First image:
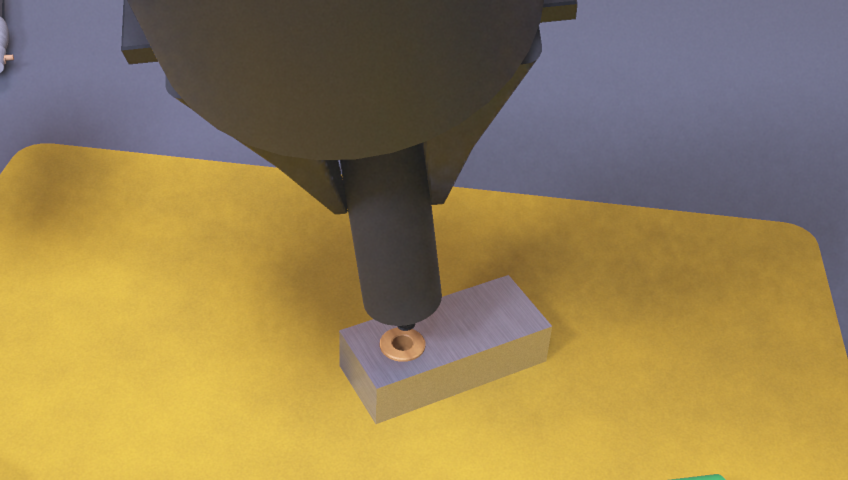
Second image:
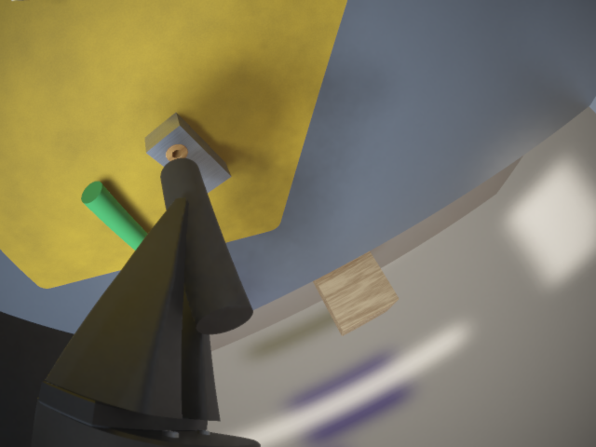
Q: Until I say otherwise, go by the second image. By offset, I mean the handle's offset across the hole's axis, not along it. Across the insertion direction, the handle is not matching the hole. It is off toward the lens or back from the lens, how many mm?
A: Back from the lens, 1 mm.

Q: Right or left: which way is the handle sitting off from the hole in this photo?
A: left

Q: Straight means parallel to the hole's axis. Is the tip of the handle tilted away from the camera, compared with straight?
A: Yes

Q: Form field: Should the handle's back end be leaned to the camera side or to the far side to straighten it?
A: The back end should be leaned 7.7° to the far side.

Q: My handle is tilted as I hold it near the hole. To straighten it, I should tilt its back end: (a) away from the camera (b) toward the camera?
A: a
